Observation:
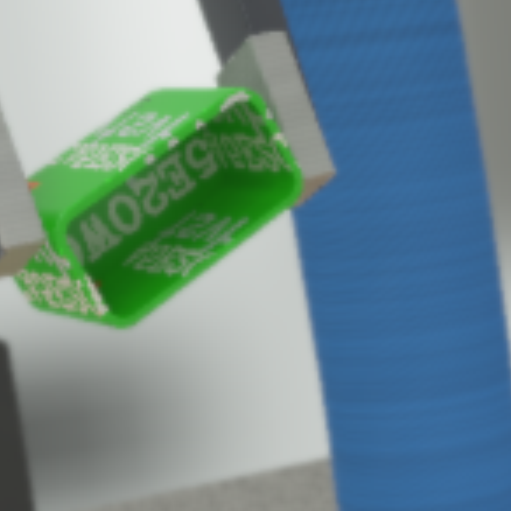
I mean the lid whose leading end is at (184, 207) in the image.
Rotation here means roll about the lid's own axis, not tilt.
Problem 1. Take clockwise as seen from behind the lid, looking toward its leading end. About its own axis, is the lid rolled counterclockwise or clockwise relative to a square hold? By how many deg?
Clockwise, 22°
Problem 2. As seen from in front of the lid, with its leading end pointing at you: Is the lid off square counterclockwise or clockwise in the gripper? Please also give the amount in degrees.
Counterclockwise, 22°
